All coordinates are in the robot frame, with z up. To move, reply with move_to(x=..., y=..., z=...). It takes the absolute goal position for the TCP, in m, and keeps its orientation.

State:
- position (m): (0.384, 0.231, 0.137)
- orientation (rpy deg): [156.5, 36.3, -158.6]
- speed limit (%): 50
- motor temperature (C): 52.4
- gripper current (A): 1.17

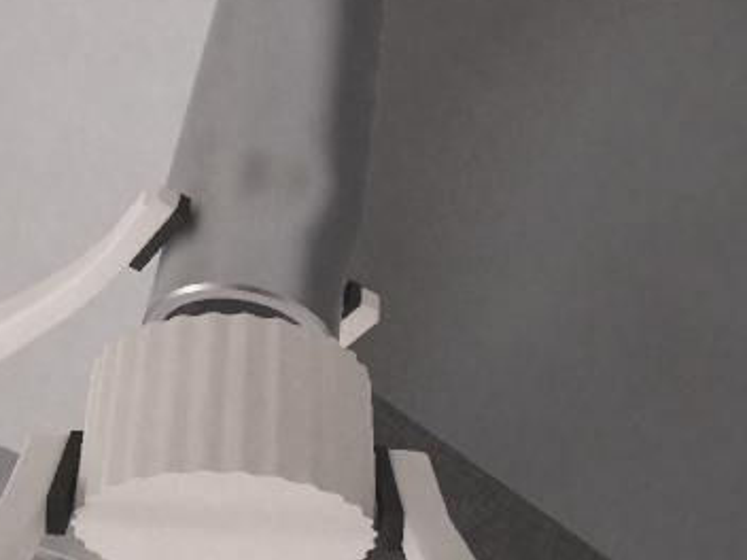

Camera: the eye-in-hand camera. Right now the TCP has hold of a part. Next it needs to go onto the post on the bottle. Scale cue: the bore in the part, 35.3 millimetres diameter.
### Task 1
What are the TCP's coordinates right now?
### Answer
(0.384, 0.231, 0.137)
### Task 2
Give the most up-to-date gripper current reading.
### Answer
1.17 A
